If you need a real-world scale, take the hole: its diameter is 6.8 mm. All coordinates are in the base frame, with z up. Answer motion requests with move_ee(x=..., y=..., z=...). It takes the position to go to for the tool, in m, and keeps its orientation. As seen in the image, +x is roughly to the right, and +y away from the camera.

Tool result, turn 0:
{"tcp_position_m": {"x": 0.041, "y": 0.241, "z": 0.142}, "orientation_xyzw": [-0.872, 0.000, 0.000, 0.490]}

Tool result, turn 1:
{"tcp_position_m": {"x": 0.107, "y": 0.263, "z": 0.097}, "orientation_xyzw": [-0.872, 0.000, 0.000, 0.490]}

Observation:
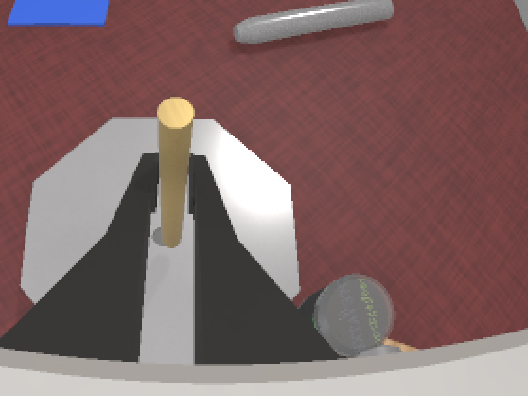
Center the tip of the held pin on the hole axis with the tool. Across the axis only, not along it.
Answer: move_ee(x=0.104, y=0.267, z=0.097)

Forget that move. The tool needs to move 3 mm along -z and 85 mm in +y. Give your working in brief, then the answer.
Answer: Now at {"x": 0.107, "y": 0.263, "z": 0.097}
Move by {"x": 0.000, "y": 0.085, "z": -0.003}
x: 0.107 + 0.000 = 0.107
y: 0.263 + 0.085 = 0.348
z: 0.097 - 0.003 = 0.094
Answer: move_ee(x=0.107, y=0.348, z=0.094)
